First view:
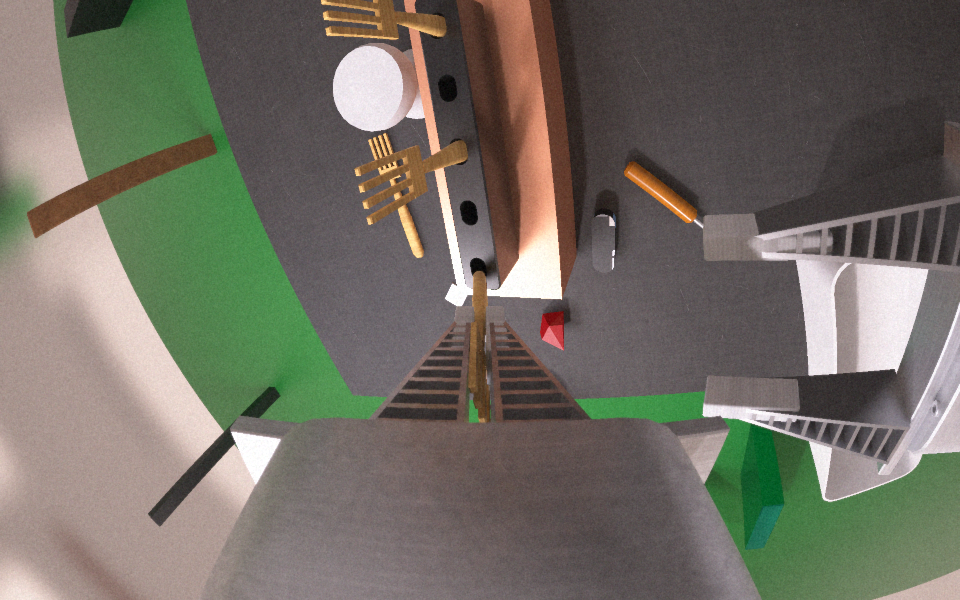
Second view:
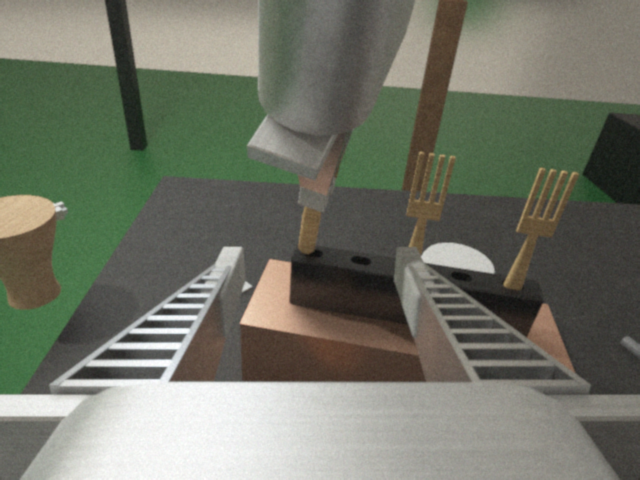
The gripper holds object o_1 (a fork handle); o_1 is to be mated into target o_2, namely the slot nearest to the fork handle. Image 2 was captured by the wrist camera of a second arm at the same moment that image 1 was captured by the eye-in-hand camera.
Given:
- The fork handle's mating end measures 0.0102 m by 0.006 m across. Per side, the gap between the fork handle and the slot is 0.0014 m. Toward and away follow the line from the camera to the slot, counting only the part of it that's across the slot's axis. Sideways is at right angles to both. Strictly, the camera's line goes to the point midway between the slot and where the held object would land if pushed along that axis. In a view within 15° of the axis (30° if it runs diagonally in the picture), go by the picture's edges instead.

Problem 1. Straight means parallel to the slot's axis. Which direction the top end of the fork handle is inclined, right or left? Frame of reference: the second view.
It is inclined to the right.
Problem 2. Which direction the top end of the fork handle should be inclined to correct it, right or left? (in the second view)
It should be inclined to the left.
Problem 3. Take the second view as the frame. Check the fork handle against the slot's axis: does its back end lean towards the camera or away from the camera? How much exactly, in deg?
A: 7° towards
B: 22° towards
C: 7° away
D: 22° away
B
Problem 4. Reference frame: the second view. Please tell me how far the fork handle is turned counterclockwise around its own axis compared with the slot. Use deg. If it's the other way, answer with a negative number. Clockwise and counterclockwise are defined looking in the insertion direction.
6
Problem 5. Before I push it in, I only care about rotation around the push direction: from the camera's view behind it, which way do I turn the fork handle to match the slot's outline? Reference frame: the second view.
Clockwise
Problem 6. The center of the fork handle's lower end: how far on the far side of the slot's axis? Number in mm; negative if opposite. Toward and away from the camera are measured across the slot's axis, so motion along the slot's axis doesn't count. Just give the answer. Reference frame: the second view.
0
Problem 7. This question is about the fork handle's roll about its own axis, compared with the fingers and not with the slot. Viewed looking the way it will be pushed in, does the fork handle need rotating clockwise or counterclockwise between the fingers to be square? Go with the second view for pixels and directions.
clockwise
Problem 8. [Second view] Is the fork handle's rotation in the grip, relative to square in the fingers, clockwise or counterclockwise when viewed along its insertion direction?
Counterclockwise
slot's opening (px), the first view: (478, 269)
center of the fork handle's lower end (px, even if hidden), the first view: (480, 277)
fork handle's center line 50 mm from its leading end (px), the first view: (480, 319)
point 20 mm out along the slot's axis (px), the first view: (463, 287)
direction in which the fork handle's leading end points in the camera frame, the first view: [0.00, -0.38, 0.92]
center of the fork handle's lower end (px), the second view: (305, 251)
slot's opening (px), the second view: (312, 252)
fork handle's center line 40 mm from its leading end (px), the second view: (312, 212)
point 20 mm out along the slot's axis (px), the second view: (315, 225)
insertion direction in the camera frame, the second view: [-0.07, 0.83, 0.55]
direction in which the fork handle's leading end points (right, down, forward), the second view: [-0.11, 0.56, 0.82]
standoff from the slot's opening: 1 mm
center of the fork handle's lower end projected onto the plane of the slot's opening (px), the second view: (305, 252)
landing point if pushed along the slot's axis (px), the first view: (480, 276)
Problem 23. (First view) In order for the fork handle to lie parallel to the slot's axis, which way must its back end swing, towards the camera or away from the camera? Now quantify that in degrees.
away, 20°
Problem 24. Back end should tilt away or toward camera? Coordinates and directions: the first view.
away
